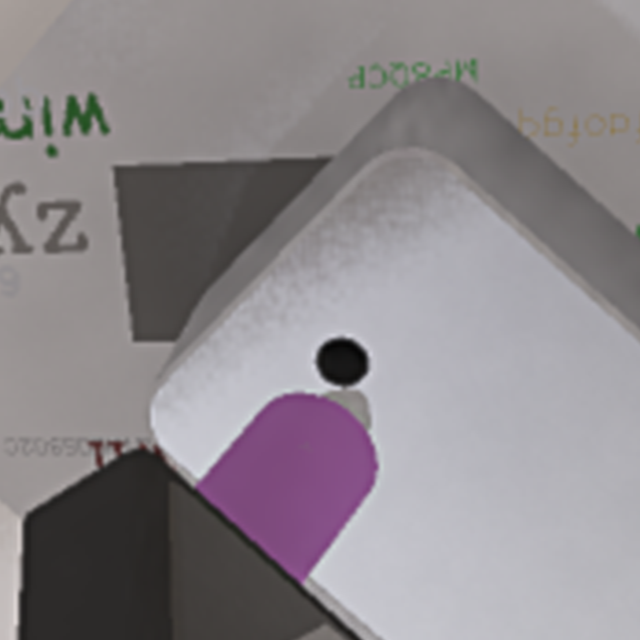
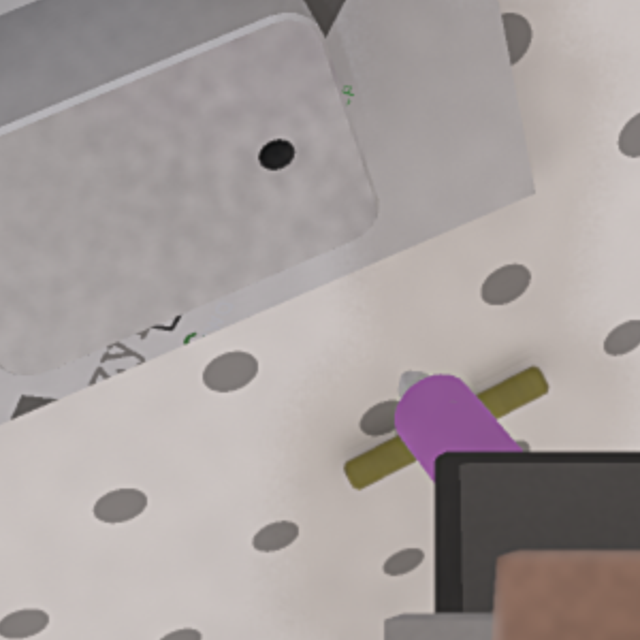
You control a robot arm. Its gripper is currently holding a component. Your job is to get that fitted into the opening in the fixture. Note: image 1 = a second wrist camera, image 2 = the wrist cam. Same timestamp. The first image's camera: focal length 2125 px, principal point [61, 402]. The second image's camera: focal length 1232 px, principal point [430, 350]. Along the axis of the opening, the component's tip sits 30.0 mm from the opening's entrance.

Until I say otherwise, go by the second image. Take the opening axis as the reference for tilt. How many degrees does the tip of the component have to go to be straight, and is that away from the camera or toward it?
14°, toward the camera
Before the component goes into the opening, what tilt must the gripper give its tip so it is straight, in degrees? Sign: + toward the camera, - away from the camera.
+14°
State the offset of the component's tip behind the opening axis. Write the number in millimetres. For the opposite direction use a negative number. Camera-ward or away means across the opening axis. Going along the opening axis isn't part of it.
10.8
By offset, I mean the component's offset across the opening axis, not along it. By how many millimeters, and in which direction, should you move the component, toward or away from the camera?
10.8 mm toward the camera
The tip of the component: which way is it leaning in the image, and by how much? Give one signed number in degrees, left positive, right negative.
7°
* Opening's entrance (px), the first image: [342, 362]
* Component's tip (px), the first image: [354, 401]
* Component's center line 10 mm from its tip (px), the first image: [294, 476]
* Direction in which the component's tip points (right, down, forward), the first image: [0.48, -0.47, 0.74]
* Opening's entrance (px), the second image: [276, 154]
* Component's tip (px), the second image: [408, 378]
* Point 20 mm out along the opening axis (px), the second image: [328, 264]
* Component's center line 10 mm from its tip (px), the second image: [445, 426]
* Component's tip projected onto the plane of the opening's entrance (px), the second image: [324, 208]
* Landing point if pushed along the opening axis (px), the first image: [405, 249]
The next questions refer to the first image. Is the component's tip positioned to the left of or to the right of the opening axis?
Right
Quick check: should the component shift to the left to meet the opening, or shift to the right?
It should shift to the left.
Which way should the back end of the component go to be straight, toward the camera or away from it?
Toward the camera, by 10°.
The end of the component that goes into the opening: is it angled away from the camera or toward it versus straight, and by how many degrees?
Toward the camera, 10°
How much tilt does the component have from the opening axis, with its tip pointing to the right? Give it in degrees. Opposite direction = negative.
12
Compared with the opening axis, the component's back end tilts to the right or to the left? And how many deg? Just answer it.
12° left
